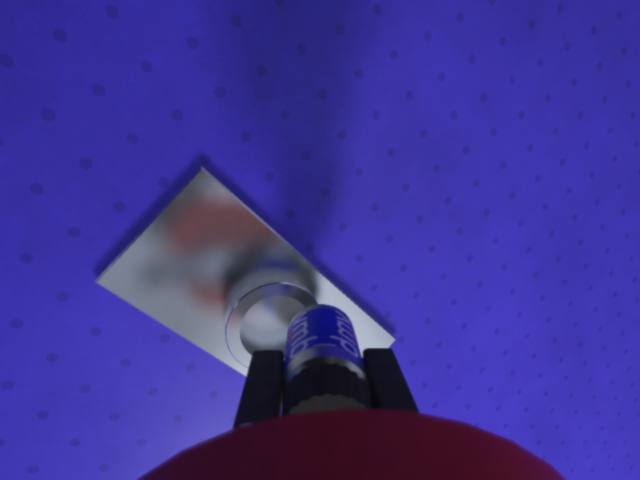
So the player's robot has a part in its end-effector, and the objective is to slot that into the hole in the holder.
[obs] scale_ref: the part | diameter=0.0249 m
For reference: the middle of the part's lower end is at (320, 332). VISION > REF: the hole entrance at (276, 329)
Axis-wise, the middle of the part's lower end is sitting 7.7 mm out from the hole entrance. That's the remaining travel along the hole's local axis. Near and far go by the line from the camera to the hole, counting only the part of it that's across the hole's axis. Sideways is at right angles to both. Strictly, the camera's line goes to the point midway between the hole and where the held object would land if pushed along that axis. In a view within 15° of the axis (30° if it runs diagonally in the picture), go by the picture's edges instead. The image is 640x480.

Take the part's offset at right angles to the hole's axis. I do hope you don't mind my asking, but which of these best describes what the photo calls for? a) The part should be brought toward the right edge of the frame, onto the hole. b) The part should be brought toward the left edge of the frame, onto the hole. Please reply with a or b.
b
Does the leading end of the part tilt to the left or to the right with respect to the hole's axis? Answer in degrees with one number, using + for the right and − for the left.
14
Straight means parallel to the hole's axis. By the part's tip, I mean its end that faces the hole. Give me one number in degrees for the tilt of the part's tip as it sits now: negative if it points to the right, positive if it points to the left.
-14°
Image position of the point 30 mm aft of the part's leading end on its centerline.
(324, 385)
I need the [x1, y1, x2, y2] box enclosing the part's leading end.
[293, 306, 348, 356]
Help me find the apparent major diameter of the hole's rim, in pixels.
73 px
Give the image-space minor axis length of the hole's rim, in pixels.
62 px
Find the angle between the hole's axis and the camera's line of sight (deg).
30 degrees
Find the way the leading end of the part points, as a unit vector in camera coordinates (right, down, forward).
[-0.04, -0.25, 0.97]
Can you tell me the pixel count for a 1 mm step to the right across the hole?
2.7
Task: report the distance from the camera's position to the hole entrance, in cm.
13.6 cm
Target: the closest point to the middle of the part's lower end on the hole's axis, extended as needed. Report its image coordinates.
(280, 339)
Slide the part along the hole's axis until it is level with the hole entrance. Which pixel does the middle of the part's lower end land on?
(314, 322)
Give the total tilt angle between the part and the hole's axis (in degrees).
15 degrees
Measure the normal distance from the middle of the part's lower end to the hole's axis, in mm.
15 mm
